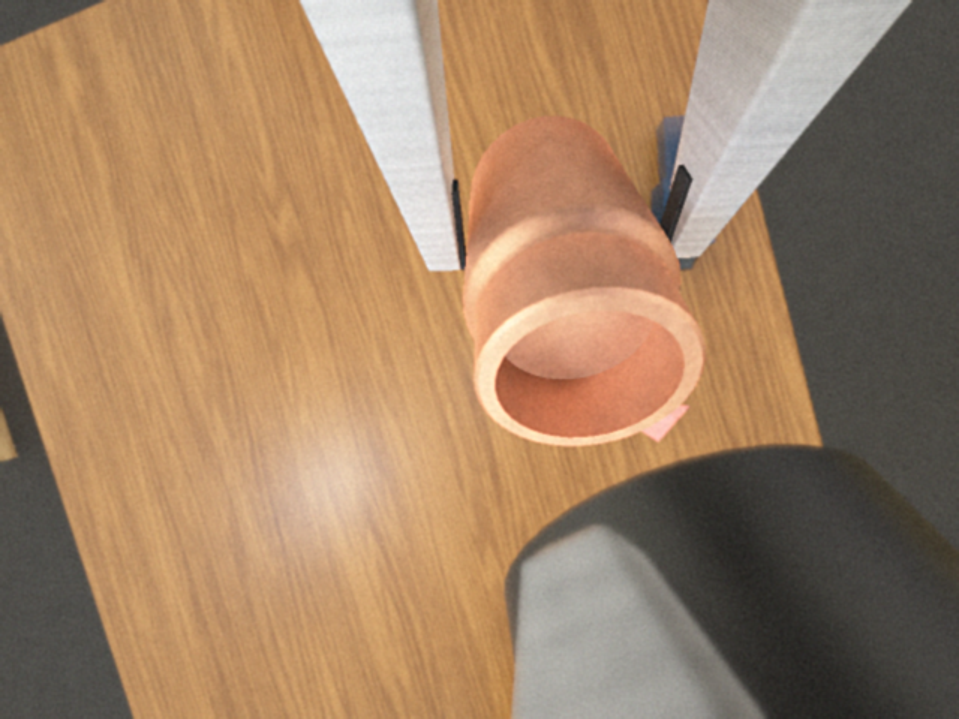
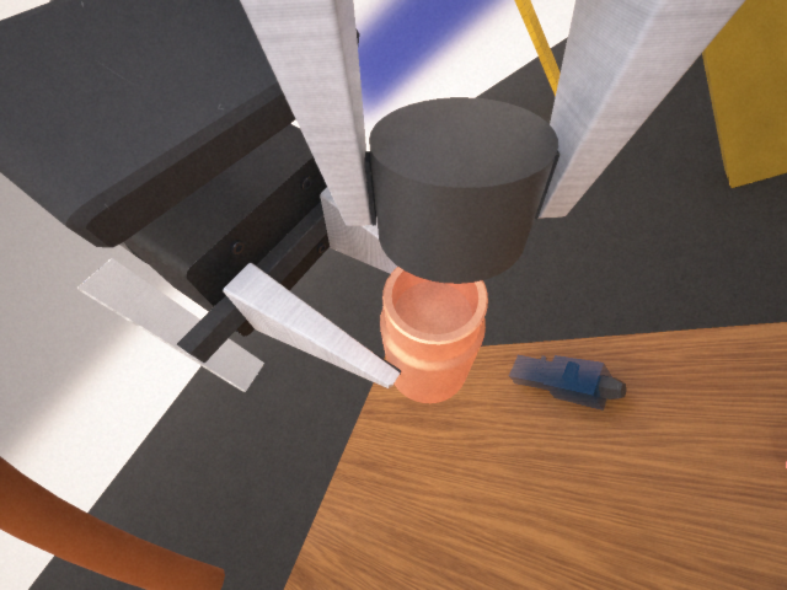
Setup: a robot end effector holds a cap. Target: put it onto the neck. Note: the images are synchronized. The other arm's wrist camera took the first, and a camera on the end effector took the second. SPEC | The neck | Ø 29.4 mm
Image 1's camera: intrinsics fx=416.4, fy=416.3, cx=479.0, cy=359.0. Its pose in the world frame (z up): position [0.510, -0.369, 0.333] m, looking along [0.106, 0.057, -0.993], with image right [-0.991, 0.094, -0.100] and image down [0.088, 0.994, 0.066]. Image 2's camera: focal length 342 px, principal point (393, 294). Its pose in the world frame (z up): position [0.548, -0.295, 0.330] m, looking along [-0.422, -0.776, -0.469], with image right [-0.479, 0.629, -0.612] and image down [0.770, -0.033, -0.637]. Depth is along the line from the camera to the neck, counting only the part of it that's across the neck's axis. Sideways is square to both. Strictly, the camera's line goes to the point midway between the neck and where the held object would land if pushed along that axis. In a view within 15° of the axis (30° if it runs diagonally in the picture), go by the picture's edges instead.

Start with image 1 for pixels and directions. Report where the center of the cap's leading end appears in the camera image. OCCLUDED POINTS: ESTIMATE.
(681, 559)
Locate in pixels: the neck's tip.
(586, 384)
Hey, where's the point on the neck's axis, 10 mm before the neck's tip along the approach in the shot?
(601, 449)
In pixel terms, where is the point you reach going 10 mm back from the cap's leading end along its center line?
(748, 695)
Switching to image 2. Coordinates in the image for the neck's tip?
(434, 294)
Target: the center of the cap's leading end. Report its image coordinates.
(450, 230)
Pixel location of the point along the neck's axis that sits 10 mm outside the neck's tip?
(436, 274)
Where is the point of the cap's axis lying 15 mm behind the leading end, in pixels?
(456, 170)
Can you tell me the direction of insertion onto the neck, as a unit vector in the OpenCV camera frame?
[0.05, 0.50, 0.86]
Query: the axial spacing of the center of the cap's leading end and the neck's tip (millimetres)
22.0
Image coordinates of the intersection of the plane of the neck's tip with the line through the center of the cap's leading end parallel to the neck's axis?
(443, 281)
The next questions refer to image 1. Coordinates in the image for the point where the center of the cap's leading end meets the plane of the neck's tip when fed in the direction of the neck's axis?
(625, 382)
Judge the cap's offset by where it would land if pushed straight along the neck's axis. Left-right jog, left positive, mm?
4.7 mm
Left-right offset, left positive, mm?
-4.7 mm
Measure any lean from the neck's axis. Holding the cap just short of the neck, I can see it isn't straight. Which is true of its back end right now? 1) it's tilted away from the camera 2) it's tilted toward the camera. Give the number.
2
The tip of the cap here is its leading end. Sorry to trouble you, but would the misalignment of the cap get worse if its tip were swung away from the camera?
Yes
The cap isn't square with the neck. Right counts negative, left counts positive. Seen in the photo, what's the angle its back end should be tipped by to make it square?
9°
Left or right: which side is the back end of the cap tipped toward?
Right
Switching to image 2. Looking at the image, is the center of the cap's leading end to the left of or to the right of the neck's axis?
right
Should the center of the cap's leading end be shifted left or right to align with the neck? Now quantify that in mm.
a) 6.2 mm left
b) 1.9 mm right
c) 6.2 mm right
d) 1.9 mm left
d
